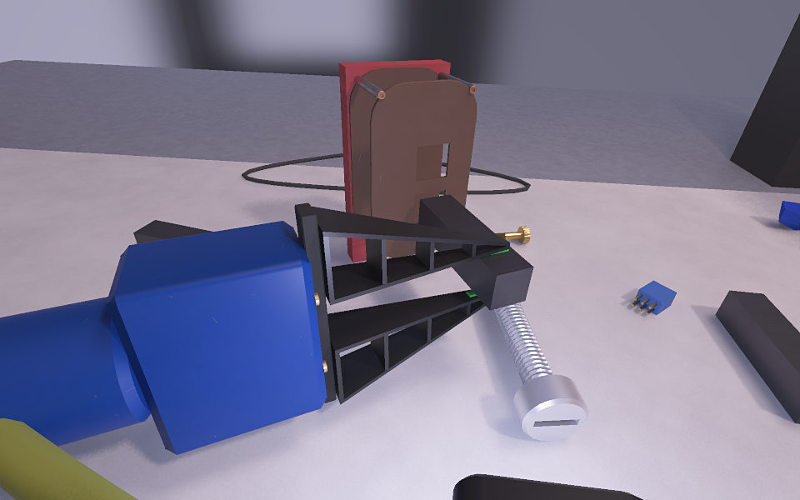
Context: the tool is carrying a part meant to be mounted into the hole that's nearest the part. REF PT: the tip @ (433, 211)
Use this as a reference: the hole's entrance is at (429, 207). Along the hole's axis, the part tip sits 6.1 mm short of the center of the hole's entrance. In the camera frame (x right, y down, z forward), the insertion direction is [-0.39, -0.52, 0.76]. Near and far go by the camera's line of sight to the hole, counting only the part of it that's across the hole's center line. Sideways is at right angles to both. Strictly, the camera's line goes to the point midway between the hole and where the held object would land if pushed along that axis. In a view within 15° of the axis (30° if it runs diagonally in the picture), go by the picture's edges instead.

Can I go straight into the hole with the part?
Yes. It's lined up and straight, so push it straight in.
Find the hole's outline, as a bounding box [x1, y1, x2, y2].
[413, 189, 445, 225]
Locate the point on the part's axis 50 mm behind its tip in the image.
(475, 253)
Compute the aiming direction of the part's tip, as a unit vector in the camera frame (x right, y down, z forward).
[-0.39, -0.52, 0.76]
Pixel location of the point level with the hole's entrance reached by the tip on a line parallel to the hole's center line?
(429, 207)
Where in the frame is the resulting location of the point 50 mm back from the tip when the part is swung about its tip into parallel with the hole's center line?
(475, 253)
